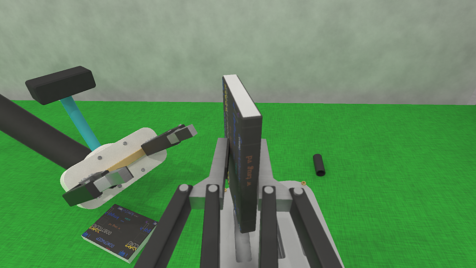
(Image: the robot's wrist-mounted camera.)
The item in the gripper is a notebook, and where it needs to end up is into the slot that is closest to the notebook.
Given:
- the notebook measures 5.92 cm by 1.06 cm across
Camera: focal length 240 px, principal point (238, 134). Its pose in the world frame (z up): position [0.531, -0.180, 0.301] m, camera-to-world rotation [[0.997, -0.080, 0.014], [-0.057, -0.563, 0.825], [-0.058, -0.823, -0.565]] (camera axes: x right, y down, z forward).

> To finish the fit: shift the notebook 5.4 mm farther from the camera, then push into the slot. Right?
Not yet. That move goes the wrong way. Swing the notebook's tail end 3 degrees left, pivoting on its lower end. Twist it 9 degrees clockwise, as seen from its tail end. Shift the notebook 5.4 mm closer to the camera. Then push it straight in.
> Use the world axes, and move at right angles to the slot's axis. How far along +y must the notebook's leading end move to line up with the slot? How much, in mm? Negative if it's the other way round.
-5.4
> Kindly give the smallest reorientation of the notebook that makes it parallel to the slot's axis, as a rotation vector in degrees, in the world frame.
[1, -3, 0]
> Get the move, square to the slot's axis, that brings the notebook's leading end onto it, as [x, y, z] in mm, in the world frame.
[0.0, -5.4, 0.0]
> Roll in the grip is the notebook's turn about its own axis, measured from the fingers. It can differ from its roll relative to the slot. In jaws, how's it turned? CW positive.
-14°
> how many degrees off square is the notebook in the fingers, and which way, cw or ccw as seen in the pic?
14° ccw
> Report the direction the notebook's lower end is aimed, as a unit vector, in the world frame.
[-0.06, -0.02, -1.00]
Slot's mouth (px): (241, 224)
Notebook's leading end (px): (239, 199)
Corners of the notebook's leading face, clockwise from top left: (226, 174), (236, 172), (254, 231), (241, 233)
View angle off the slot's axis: 35 degrees
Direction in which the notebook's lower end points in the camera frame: [0.00, 0.84, 0.55]
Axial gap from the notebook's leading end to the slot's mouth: 24.0 mm
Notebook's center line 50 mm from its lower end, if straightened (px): (234, 147)
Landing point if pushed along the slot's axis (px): (240, 218)
